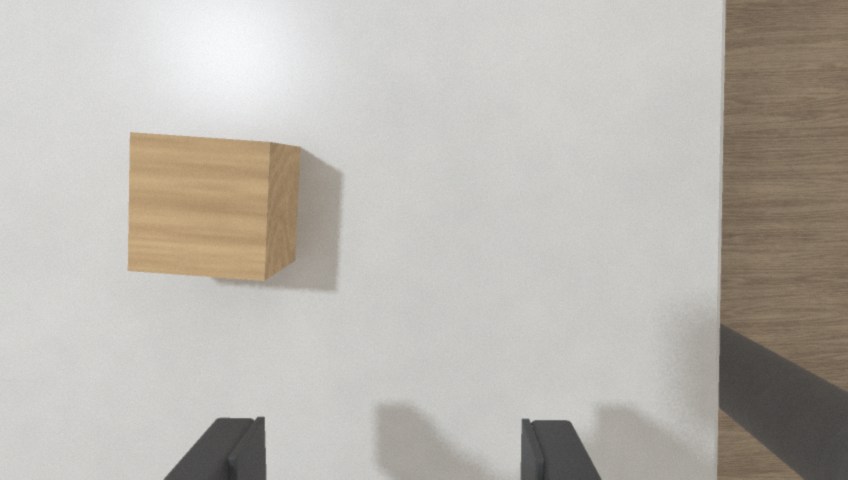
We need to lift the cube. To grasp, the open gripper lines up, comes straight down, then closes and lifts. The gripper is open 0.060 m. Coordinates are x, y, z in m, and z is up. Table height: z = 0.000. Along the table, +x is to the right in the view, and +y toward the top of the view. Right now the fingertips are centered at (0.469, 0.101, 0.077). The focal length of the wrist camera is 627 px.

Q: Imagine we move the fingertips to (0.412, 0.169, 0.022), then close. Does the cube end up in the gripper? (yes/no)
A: yes
